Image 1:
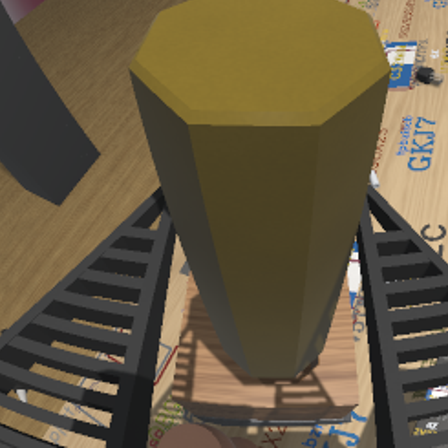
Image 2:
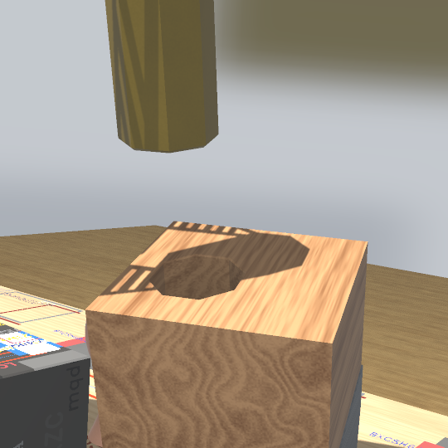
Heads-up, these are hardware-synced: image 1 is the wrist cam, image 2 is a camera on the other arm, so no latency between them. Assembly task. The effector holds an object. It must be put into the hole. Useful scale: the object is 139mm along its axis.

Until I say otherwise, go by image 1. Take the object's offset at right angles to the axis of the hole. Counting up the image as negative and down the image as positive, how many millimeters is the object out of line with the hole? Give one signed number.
+10 mm
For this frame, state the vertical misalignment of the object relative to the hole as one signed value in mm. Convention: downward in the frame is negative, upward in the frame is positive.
-10 mm
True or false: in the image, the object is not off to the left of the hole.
False
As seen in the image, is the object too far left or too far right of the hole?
Too far left
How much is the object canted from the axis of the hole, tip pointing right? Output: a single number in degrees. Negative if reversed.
0.0
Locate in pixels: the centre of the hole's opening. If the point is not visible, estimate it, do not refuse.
x=280, y=350
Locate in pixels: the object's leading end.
x=273, y=335
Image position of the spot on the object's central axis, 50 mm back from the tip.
x=270, y=288
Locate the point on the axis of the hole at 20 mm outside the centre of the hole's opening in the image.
x=280, y=340
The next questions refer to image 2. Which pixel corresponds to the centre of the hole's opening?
x=197, y=275
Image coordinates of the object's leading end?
x=169, y=138
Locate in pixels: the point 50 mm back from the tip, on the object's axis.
x=160, y=12
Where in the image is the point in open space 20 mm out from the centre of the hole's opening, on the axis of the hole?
x=195, y=233
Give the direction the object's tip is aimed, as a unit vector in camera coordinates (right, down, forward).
[-0.01, 0.91, 0.41]
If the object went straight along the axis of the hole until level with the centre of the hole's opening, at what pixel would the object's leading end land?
x=177, y=270
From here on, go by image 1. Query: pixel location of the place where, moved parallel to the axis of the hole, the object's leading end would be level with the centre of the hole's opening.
x=275, y=367
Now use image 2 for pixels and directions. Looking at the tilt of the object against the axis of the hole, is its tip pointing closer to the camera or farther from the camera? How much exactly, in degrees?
0.0 deg
